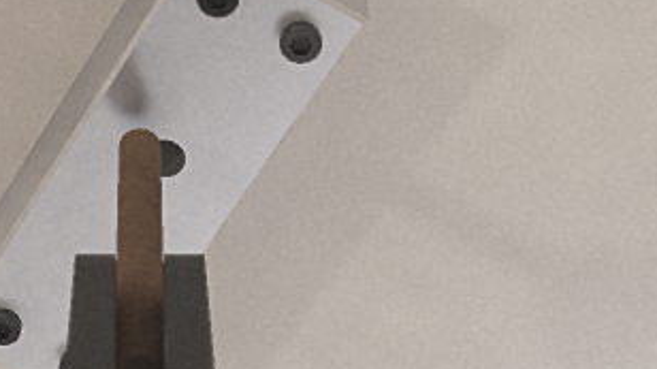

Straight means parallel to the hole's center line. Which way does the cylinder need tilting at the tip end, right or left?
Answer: Right

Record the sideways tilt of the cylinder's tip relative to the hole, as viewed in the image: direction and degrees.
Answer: Left, 4°

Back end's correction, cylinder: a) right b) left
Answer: b

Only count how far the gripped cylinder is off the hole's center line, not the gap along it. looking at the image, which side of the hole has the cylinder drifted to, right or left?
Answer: left

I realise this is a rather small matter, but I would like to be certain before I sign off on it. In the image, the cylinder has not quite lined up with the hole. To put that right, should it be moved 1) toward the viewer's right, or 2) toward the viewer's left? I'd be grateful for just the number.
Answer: 1

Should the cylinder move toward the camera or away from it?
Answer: away
